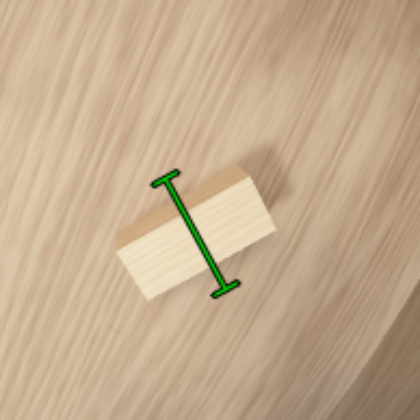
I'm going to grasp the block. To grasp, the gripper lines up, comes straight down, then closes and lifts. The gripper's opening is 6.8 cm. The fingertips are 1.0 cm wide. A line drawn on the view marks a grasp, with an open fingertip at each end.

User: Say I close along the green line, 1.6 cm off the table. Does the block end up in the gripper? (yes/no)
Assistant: yes
